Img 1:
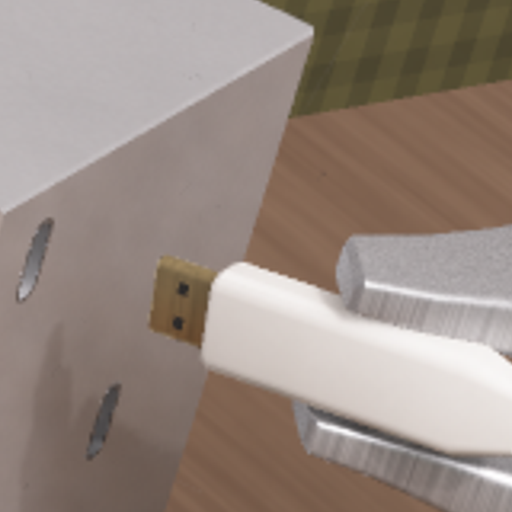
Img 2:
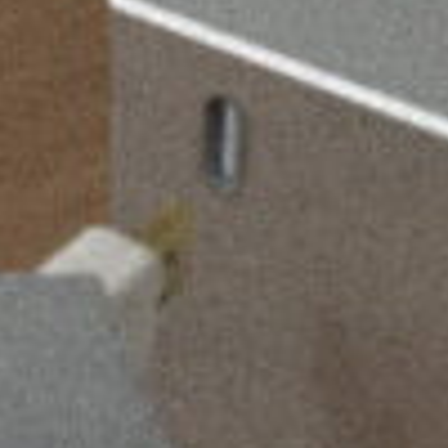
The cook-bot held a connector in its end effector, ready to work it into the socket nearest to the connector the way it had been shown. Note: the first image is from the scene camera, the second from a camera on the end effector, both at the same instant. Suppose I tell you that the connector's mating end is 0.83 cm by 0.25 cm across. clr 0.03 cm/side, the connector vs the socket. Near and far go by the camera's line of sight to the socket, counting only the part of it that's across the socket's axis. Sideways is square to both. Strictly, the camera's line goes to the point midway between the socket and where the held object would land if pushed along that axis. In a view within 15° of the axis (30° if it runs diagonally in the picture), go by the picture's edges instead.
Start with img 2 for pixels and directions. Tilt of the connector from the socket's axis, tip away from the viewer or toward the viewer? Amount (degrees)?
away, 8.1°
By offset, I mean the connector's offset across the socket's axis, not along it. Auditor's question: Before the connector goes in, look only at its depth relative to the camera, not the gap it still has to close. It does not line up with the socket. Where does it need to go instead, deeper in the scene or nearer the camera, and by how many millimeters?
Deeper in the scene, 2.9 mm
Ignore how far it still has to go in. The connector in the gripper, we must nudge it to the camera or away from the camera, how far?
Away from the camera, 2.9 mm.
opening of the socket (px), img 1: (34, 260)
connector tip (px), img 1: (157, 292)
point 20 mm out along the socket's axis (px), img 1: (204, 350)
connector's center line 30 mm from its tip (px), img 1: (432, 387)
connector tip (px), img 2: (176, 248)
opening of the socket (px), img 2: (223, 146)
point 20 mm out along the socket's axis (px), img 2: (65, 308)
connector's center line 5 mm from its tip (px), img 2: (136, 283)
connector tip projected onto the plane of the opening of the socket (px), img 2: (268, 152)
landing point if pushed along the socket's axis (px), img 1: (56, 239)
